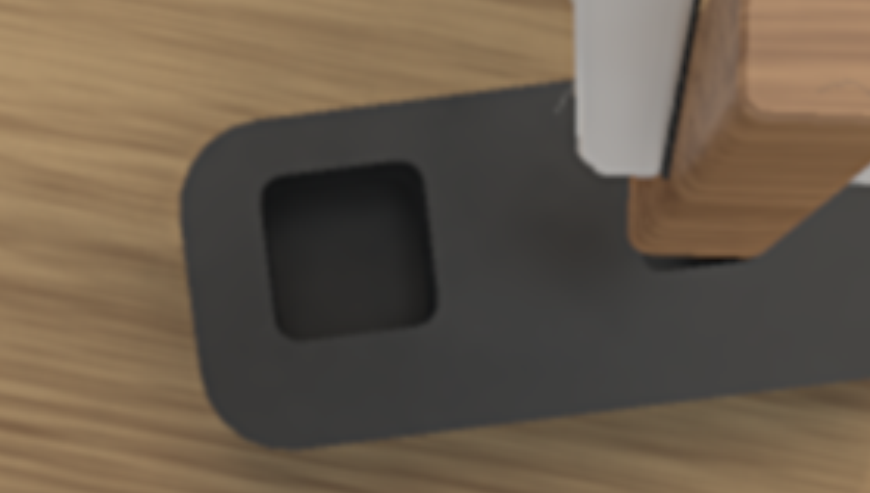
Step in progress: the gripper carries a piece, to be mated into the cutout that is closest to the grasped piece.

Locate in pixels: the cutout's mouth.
[696, 207]
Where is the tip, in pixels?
[700, 185]
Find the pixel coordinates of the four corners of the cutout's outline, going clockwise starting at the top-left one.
[631, 154], [750, 139], [762, 259], [644, 274]
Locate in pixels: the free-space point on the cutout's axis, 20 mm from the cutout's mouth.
[736, 190]
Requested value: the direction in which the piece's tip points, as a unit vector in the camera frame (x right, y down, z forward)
[0.01, 0.02, 1.00]
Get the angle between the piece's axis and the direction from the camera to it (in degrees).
16°
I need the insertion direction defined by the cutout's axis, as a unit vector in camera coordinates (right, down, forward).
[0.00, -0.10, 0.99]
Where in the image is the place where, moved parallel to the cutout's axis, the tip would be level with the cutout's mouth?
[632, 216]
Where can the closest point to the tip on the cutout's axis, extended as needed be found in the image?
[778, 173]
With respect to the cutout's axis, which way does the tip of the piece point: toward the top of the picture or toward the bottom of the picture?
Down
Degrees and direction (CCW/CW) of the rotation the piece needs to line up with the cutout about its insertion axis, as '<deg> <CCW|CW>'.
9 CCW
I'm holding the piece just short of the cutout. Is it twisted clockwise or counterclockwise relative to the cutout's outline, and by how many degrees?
Clockwise, 9 degrees.
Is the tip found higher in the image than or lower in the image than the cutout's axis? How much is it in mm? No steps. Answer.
Lower, 1 mm
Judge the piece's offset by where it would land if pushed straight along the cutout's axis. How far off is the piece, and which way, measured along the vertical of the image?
1 mm toward the bottom
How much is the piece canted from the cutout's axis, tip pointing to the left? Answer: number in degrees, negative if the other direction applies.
-1
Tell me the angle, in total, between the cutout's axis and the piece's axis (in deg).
7°
